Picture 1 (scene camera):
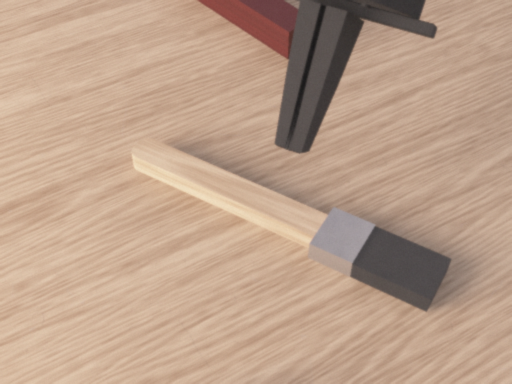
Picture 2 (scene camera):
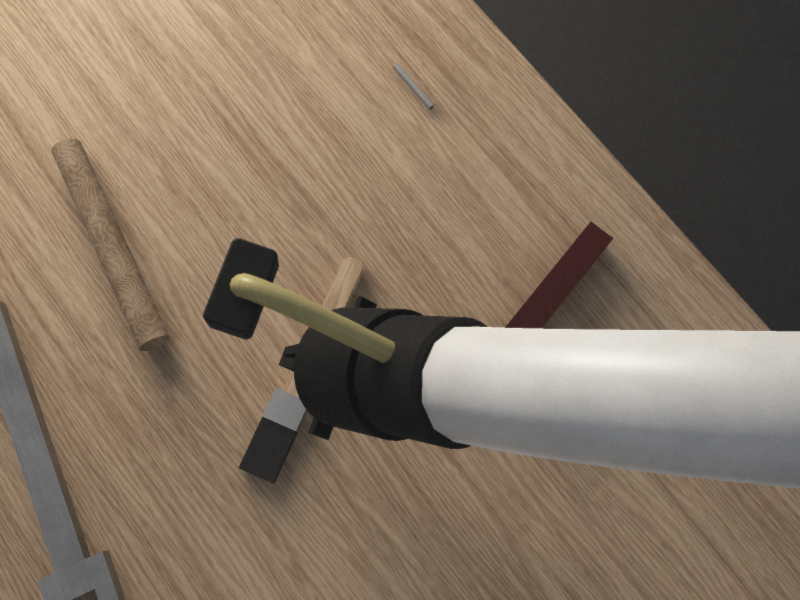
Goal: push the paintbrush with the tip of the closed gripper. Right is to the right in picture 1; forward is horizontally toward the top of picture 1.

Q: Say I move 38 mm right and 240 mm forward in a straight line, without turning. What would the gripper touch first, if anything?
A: Nothing
